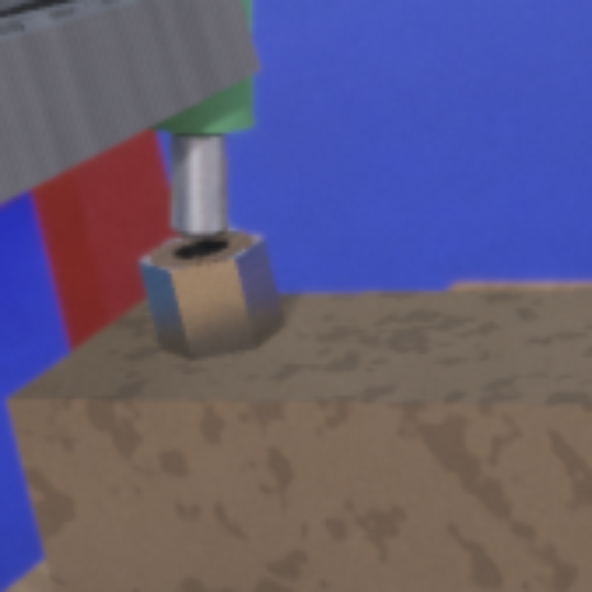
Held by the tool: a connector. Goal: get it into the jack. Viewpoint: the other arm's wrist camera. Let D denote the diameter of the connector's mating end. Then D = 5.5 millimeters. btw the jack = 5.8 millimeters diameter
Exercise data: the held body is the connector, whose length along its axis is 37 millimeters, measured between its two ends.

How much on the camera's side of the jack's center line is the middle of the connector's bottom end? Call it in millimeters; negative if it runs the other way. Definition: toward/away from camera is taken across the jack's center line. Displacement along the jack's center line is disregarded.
1

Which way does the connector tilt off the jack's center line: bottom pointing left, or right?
left

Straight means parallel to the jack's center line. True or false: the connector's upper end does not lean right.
false

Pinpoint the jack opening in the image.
(201, 249)

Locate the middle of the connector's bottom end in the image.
(200, 236)

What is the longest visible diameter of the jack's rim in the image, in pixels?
58 px

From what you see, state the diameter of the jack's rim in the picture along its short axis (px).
16 px

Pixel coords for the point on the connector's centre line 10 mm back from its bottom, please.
(198, 135)

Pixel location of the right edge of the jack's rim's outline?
(230, 243)

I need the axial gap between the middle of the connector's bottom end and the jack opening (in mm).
1 mm

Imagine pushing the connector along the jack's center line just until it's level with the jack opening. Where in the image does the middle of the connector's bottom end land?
(204, 250)
